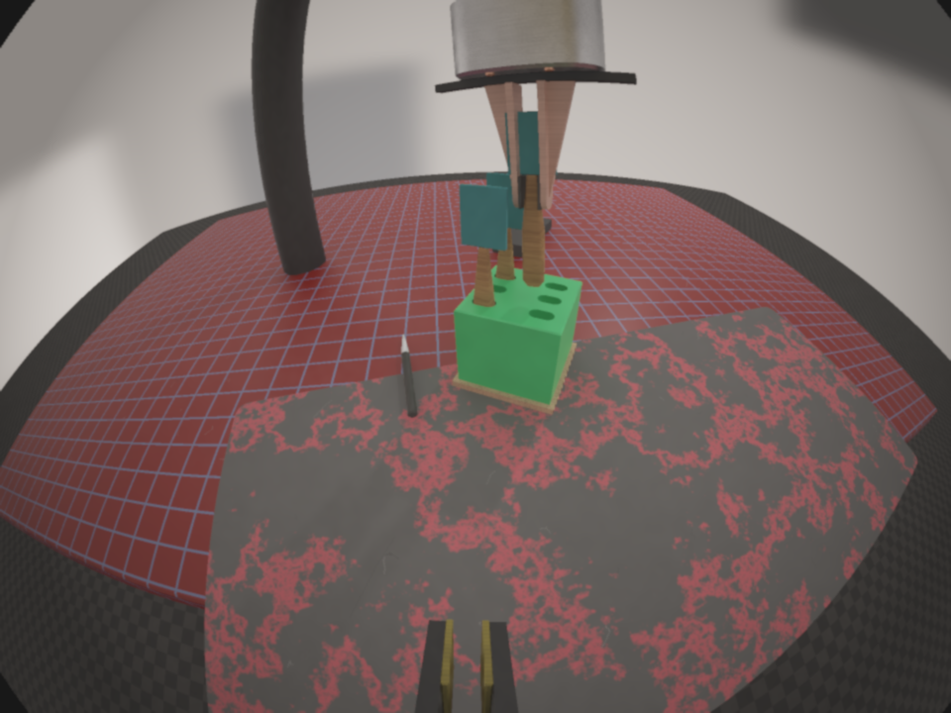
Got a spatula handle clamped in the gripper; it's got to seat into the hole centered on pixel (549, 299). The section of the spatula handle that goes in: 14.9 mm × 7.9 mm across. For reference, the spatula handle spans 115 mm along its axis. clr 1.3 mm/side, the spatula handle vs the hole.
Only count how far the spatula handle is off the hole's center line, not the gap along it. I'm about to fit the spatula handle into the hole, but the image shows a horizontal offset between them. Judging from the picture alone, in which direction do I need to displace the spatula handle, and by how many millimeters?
Right, 12 mm.

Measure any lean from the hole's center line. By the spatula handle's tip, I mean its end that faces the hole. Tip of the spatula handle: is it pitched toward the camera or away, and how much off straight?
Toward, 3.3°

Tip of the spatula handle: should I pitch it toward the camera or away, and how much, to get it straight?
Away, 3.3°

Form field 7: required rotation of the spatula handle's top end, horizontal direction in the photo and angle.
Right, 3.9°

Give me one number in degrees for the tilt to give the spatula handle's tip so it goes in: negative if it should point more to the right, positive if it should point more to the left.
+3.9°

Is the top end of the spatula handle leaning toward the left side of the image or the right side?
Left side
